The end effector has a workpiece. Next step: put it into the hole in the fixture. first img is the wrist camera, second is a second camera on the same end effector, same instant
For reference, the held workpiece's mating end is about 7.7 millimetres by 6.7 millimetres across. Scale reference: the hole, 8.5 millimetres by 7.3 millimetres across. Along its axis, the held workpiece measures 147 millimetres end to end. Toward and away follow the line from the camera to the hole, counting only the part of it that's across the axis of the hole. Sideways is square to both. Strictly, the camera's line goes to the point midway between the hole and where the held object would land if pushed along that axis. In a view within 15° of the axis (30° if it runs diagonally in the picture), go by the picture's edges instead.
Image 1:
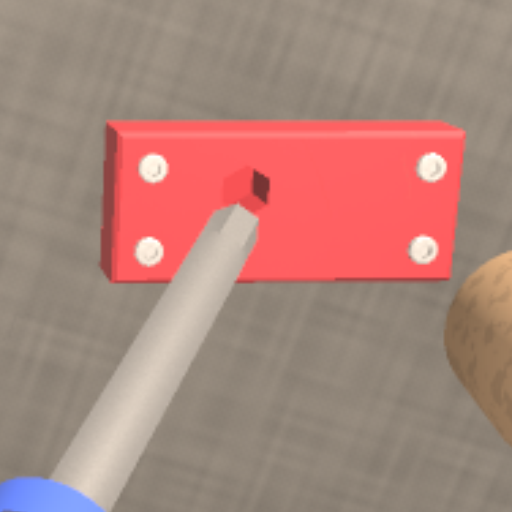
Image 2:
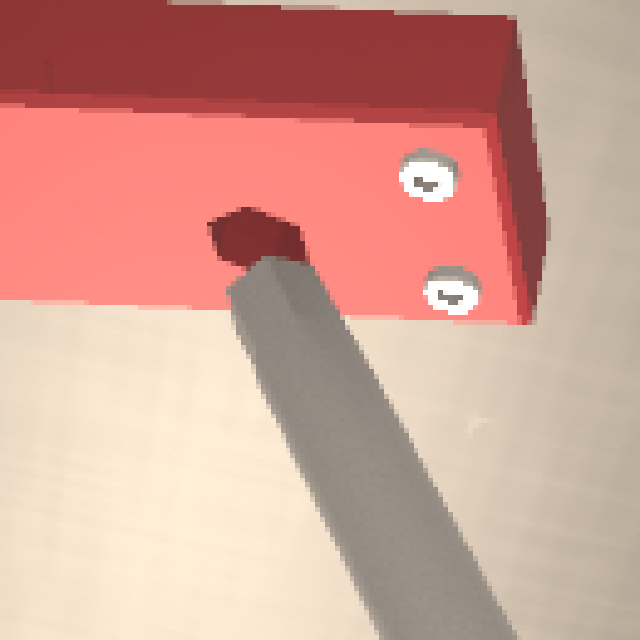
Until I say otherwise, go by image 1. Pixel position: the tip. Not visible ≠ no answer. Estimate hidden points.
(236, 224)
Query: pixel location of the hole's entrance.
(245, 192)
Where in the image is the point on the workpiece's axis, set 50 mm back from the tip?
(130, 407)
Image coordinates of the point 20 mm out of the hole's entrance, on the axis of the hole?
(283, 221)
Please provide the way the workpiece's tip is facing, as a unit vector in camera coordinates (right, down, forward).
[0.43, -0.47, 0.77]
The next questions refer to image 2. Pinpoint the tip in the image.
(273, 295)
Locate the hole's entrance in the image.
(258, 242)
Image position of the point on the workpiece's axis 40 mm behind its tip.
(428, 600)
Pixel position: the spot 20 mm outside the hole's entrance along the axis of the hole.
(203, 445)
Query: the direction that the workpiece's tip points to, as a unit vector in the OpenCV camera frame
[-0.43, -0.55, 0.72]
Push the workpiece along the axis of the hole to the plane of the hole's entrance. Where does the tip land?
(293, 216)
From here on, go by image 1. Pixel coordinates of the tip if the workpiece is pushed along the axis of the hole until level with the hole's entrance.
(222, 212)
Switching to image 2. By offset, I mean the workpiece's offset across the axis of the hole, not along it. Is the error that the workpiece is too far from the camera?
No
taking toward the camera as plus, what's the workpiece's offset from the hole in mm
+4 mm
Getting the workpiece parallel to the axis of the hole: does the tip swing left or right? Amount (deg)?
right, 21°
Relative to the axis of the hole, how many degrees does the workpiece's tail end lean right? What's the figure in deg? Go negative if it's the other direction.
21
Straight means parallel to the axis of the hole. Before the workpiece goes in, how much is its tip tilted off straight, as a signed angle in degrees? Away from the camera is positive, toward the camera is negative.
+26°
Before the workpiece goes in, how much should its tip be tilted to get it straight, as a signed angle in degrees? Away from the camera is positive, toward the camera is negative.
-26°
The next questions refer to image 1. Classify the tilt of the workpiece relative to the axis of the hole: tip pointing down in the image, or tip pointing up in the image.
up
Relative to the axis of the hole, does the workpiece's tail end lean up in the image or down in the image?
down
